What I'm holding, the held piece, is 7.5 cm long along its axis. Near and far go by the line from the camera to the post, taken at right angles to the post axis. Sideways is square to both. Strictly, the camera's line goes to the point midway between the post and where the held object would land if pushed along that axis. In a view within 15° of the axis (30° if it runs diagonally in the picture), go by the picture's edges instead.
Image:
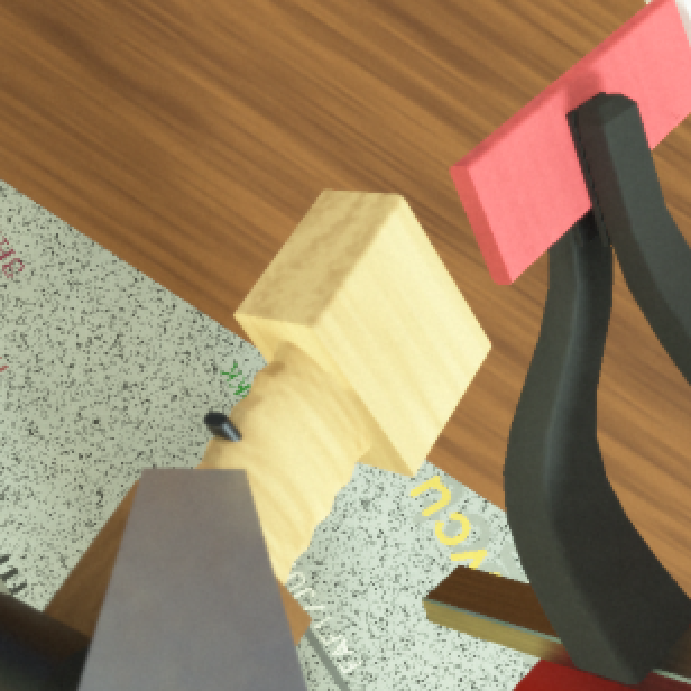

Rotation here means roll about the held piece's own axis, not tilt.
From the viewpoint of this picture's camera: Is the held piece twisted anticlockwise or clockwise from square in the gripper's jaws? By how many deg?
23° anticlockwise
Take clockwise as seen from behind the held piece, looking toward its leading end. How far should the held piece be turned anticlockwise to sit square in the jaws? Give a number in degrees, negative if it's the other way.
-23
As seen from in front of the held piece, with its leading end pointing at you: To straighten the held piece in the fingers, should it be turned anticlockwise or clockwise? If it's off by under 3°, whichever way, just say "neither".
anticlockwise
